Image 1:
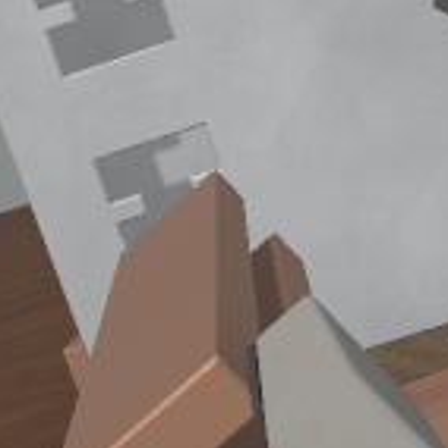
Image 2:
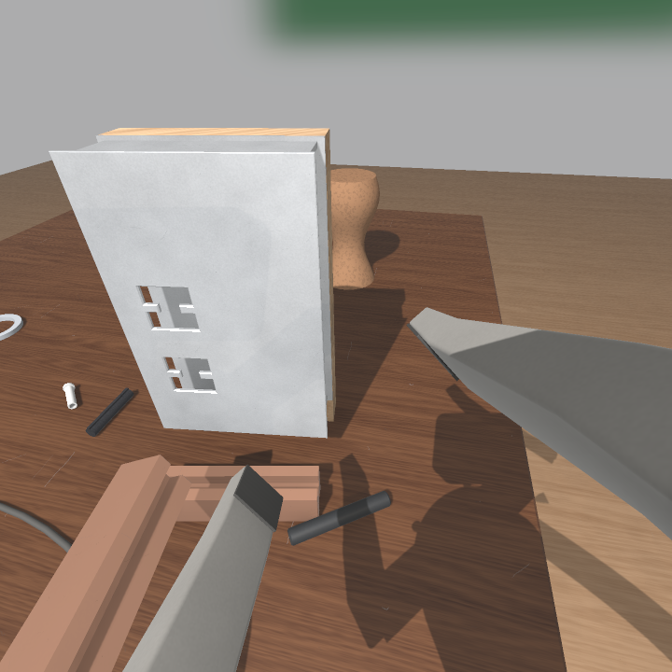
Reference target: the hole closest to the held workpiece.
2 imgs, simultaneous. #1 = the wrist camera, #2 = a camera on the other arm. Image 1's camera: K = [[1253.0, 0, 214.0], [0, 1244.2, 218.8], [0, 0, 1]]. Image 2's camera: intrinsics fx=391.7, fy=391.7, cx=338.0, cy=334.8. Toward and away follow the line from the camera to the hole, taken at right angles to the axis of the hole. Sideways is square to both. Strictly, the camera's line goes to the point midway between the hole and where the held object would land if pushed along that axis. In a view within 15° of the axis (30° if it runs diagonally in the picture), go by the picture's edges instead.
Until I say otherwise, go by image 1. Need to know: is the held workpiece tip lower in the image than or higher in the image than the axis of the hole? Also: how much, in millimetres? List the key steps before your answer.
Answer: Leading end at (211, 257), hole at (168, 196)
Gap along the axis ≈ 64.5 mm
Pushed straight in, it lands at (212, 188)
Its miss has a component of 8.6 px up in the image
Scale that way ≈ 4.26 px/mm
Offset = 8.6 / 4.26 = 2.0 mm
Answer: 2.0 mm higher
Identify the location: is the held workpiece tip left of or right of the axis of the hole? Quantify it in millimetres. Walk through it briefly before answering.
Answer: Leading end at (211, 257), hole at (168, 196)
Gap along the axis ≈ 64.5 mm
Pushed straight in, it lands at (212, 188)
Its miss has a component of 43.9 px right
Scale that way ≈ 4.38 px/mm
Offset = 43.9 / 4.38 = 10.0 mm
Answer: 10.0 mm right
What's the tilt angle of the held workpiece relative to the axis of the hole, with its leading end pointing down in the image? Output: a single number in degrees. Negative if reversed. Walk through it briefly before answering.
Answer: Leading end at (211, 257)
50 mm back along its center line: (211, 345)
If it were straight, that would be at (210, 344)
The difference has a component of 0.6 px down in the image
At about 6.82 px/mm, that's 0.6 / 6.82 = 0.1 mm
Its tail end leans asin(0.1 / 50) = 0° that way
Answer: 0
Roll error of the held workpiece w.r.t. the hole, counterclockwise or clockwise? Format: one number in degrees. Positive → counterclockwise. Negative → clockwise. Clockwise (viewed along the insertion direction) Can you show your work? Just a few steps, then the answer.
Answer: Across its leading end, its midline runs from (166, 297) to (257, 216)
Matched to the hole, that would run from (153, 276) to (270, 237)
So it's rolled about 24° counterclockwise
Answer: 24
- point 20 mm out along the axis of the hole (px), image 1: (165, 215)
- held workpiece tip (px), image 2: (157, 473)
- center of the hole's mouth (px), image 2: (190, 375)
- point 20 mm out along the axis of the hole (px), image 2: (176, 400)
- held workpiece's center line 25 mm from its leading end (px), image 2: (130, 526)
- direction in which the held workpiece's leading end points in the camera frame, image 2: [0.08, -0.59, 0.80]
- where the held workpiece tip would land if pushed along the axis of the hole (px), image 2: (207, 378)
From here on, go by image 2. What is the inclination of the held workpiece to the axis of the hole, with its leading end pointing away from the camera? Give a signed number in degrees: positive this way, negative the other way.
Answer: 0
